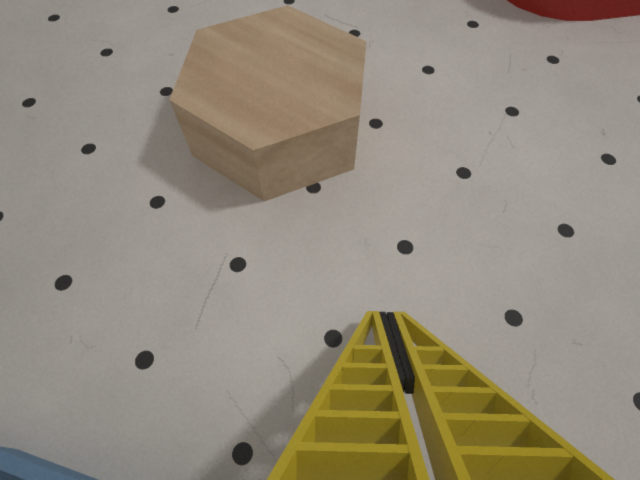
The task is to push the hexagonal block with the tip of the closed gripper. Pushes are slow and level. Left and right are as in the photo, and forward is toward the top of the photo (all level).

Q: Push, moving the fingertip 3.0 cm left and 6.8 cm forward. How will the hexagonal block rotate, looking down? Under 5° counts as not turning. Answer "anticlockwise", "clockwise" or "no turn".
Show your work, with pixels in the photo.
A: The push goes from (385, 318) to (294, 147).
In the photo, it goes mostly up.
The center of mass is at (276, 100). Projected to the push's height, it's at (278, 116).
The push's line passes through the center of mass.
Pushing up, through the center of mass, slides it with almost no turn.
Answer: no turn

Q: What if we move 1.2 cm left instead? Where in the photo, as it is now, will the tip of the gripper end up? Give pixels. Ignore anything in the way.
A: (347, 318)

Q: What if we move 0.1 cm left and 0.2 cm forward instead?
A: (382, 312)

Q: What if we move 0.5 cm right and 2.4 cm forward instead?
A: (394, 247)

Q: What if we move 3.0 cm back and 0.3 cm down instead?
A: (391, 423)
